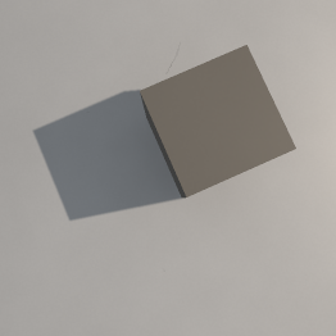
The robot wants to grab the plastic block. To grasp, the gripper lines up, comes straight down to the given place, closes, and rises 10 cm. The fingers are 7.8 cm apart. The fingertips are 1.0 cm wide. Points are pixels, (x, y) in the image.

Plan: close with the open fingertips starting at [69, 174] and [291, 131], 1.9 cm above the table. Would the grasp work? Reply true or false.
true
